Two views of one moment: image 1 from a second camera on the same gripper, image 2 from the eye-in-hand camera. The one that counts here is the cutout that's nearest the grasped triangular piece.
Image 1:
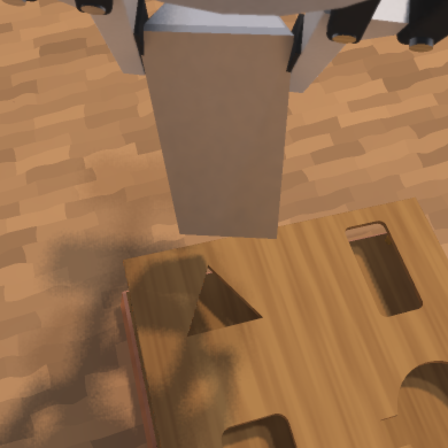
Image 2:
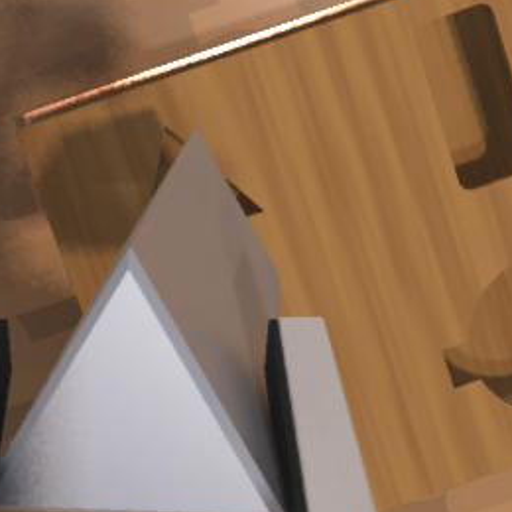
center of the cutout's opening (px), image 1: (219, 305)
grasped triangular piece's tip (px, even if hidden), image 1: (229, 213)
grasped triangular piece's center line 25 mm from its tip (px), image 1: (228, 180)
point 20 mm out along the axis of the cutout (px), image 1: (223, 289)
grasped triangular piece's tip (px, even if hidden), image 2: (194, 223)
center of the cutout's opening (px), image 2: (190, 197)
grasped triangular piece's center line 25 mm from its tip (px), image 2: (185, 250)
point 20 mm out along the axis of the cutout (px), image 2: (193, 208)
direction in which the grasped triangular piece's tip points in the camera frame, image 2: [0.06, -0.16, 0.99]
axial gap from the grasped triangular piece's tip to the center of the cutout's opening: 80 mm
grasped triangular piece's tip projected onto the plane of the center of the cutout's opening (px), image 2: (181, 176)
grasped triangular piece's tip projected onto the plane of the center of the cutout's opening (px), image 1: (215, 292)
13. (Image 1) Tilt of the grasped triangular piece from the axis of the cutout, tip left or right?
right
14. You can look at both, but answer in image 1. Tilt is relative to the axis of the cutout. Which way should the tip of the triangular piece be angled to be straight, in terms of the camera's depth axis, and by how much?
Toward the camera, 3°
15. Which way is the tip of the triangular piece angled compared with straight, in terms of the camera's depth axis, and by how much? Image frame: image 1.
Away from the camera, 3°
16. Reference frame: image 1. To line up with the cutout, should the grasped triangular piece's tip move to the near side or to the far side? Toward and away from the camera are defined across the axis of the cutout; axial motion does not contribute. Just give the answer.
near side
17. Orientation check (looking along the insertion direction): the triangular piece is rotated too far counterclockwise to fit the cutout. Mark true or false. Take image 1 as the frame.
False
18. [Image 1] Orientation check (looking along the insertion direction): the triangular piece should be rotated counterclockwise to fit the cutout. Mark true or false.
True
